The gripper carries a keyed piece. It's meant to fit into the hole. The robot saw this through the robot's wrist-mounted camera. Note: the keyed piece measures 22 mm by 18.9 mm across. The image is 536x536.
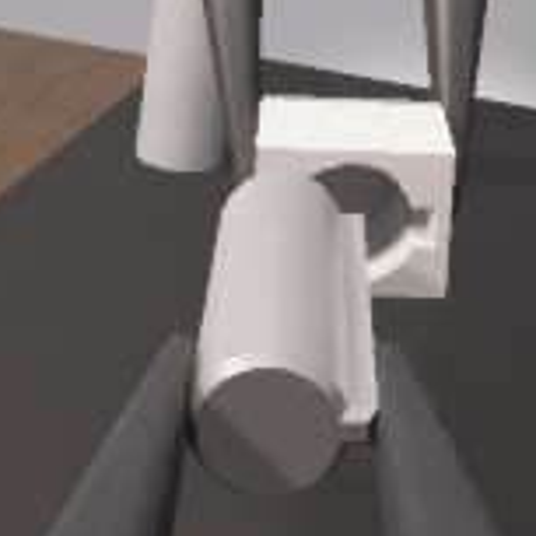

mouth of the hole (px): x=352, y=223
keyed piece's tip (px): x=281, y=225
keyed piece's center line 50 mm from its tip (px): x=269, y=415
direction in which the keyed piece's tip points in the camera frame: [0.03, -0.23, 0.97]
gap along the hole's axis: 6 mm
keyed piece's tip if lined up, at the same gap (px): x=353, y=240
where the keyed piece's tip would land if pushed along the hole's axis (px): x=282, y=209
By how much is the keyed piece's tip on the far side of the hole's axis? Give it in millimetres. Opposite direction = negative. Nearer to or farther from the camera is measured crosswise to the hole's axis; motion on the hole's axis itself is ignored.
-3
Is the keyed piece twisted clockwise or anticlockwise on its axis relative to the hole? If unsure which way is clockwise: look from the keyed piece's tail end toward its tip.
anticlockwise
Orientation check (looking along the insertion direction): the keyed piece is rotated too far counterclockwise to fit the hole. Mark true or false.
True
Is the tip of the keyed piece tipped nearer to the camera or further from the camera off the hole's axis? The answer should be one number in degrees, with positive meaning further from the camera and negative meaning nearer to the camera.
0
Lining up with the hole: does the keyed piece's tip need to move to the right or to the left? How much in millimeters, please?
right, 11 mm
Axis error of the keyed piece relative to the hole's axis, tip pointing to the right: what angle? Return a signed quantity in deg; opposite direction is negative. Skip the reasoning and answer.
0
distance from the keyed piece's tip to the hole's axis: 11 mm
